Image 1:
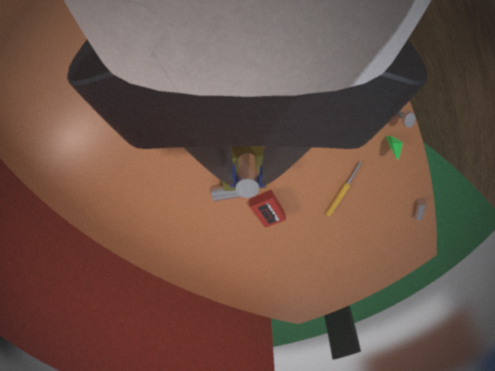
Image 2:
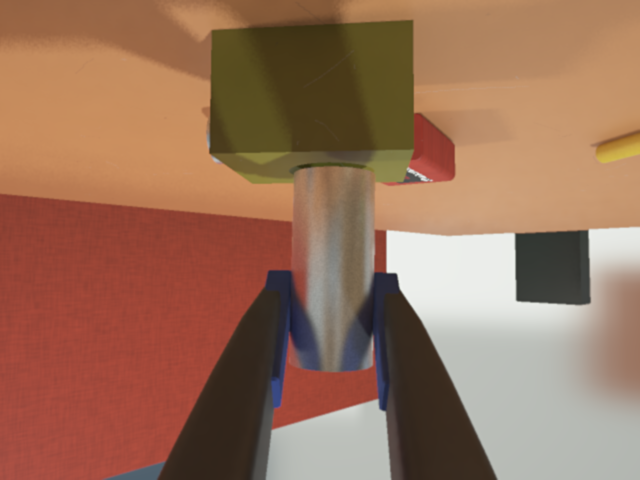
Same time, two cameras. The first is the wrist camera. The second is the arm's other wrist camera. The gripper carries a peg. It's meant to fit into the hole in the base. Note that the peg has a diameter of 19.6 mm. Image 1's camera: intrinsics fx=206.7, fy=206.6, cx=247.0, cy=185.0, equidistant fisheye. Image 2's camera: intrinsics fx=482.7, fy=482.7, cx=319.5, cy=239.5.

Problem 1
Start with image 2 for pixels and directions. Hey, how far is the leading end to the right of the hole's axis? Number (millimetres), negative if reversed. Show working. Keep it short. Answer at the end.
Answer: Leading end at (334, 175), hole at (331, 171)
Gap along the axis ≈ 5.1 mm
Pushed straight in, it lands at (334, 154)
Its miss has a component of 3.0 px to the right
Scale that way ≈ 3.79 px/mm
Offset = 3.0 / 3.79 = 0.8 mm
=> 0.8
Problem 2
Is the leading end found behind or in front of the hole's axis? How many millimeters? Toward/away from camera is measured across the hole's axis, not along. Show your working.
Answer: Image 2: leading end at (334, 175), hole at (331, 171)
Image 1: leading end at (247, 161), hole at (246, 176)
Let g be the gap along the axis, d the offset away from image 2's camera, and s the offset to the right in image 2
s ≈ 0.8 mm
In image 2 it looks 0.8 mm out along the axis: 0.98 g + 0.2 d = 0.8
In image 1 it looks -14.7 mm out along the axis: 0.56 g + 0.83 d + 0.01 s = -14.7
Solving: g = 5.1 mm, d = -21.2 mm
=> 21.2 mm in front
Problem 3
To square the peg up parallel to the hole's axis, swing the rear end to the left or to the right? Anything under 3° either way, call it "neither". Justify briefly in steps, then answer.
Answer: Leading end at (334, 175)
30 mm back along its center line: (332, 300)
If it were straight, that would be at (333, 300)
The difference has a component of 1.9 px to the left
At about 4.21 px/mm, that's 1.9 / 4.21 = 0.5 mm
Its rear end leans asin(0.5 / 30) = 1° that way, so its leading end points to the right
=> neither
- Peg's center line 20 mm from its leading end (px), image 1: (247, 172)
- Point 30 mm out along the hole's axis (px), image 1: (247, 193)
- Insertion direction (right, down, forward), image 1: [-0.02, -0.59, 0.80]
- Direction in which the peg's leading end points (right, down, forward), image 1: [0.00, -0.60, 0.80]
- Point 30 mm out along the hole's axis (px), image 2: (330, 276)
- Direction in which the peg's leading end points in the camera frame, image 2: [0.02, -1.00, 0.06]
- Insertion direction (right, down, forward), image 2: [0.01, -1.00, 0.06]
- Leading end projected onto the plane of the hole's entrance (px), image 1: (247, 159)
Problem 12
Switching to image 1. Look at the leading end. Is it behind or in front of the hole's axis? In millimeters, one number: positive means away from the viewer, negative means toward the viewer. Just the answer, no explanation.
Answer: -21.1
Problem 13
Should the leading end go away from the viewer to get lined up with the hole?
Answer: Yes
